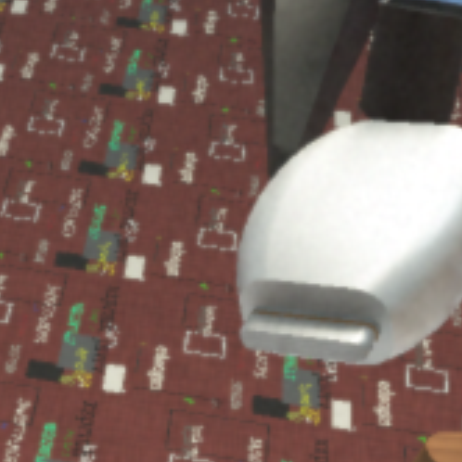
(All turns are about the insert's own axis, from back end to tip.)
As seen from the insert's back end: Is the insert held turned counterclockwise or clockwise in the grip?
clockwise
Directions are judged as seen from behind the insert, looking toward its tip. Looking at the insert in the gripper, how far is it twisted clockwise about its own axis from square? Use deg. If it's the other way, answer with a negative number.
14
